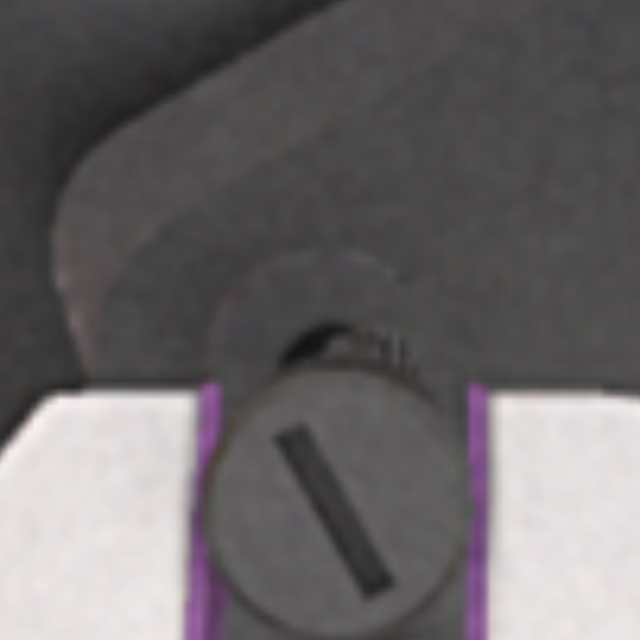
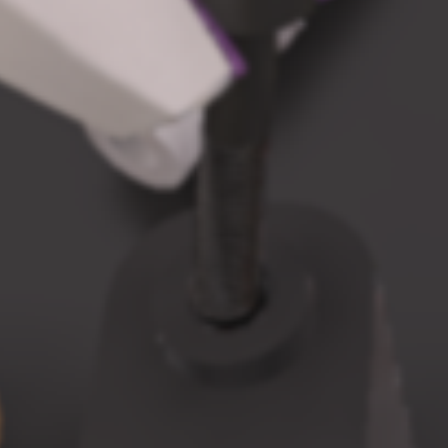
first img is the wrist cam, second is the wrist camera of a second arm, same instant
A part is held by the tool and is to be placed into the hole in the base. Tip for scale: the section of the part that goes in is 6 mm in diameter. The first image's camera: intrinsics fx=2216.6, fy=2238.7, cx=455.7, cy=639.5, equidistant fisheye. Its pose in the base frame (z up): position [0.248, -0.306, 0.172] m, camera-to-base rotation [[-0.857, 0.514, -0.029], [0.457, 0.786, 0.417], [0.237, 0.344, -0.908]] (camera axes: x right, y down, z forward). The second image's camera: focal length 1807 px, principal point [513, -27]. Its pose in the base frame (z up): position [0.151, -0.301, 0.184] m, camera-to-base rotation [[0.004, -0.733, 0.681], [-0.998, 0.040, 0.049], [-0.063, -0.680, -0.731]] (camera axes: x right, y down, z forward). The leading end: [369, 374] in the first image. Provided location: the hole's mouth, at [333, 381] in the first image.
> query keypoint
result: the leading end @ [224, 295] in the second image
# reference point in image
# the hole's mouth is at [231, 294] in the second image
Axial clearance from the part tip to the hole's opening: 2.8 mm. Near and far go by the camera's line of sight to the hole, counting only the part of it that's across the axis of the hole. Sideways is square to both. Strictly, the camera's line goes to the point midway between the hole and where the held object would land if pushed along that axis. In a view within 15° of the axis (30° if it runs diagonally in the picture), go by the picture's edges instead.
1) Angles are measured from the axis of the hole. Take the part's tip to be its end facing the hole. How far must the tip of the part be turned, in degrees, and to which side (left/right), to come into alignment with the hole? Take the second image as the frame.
14 degrees, right

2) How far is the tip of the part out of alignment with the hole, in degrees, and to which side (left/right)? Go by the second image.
14 degrees, left

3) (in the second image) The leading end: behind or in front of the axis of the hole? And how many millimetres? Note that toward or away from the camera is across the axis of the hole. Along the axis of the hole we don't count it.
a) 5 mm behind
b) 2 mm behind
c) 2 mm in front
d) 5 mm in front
c

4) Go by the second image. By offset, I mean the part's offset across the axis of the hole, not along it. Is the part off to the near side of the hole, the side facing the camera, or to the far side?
near

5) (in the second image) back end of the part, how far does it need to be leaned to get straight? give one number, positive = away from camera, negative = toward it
-4°

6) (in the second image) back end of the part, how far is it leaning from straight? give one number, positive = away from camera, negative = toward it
+4°
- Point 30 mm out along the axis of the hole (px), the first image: [449, 531]
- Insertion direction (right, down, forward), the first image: [-0.24, -0.34, 0.91]
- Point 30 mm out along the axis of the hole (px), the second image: [164, 88]
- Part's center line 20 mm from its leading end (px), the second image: [235, 135]
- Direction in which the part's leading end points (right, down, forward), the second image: [-0.15, 0.78, 0.61]
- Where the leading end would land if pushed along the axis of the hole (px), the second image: [229, 312]
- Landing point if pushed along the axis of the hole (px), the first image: [360, 363]

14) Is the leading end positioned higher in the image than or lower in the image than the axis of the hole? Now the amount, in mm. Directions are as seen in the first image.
Higher, 1 mm

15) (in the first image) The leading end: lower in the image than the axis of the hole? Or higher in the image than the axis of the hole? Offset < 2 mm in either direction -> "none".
none

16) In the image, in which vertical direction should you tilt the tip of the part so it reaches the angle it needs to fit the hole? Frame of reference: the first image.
Up

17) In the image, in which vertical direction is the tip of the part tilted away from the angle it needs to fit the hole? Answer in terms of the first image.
Down

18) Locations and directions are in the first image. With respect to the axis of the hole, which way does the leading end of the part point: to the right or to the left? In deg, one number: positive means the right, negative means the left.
13

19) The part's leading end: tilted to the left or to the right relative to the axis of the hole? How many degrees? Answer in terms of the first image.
Right, 13°
